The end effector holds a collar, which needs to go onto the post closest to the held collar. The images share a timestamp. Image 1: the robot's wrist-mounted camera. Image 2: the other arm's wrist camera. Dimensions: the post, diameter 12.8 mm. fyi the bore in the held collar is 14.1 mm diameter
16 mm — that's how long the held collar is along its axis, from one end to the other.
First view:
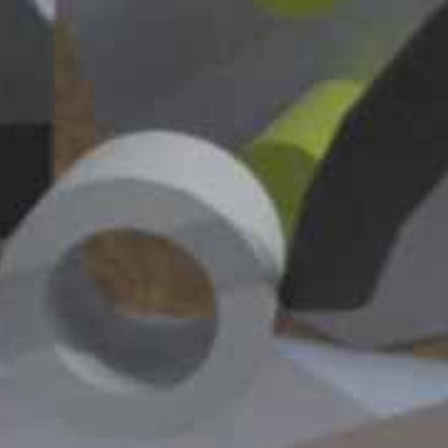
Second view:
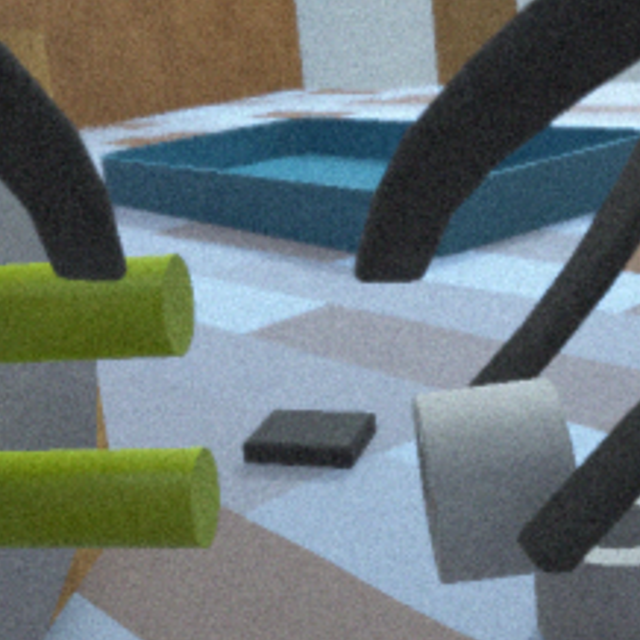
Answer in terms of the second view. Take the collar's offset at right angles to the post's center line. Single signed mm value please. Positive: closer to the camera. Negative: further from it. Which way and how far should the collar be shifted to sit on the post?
-4.6
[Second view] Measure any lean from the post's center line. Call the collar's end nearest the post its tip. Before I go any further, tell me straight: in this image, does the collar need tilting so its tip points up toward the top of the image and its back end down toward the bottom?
Yes
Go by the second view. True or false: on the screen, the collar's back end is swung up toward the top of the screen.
True
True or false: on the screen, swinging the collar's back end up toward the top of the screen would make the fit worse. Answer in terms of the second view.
True
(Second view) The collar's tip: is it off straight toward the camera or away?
Toward, by 8°.
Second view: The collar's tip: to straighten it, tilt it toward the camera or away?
Away, by 8°.
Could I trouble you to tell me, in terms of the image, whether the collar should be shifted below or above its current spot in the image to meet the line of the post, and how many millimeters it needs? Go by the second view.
Below, 0.8 mm
